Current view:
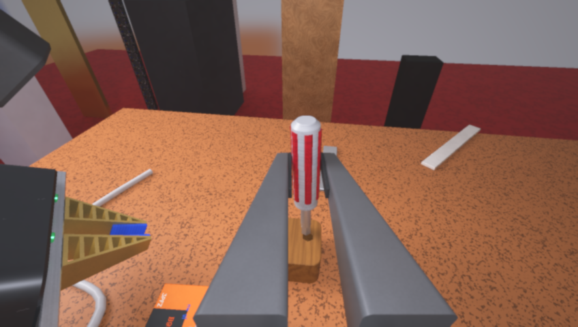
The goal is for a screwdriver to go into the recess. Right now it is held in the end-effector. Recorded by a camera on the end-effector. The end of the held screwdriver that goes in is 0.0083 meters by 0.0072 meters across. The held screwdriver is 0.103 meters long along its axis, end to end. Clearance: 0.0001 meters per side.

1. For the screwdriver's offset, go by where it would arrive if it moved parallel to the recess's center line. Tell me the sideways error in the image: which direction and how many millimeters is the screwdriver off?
Left, 2.2 mm
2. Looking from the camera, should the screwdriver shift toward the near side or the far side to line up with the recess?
Near side
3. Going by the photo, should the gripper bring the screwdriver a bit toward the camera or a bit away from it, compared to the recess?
A bit toward the camera, 4.2 mm.
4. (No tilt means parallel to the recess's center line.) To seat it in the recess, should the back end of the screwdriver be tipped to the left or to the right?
right
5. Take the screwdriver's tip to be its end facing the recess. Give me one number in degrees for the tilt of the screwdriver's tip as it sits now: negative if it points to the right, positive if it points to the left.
-2°
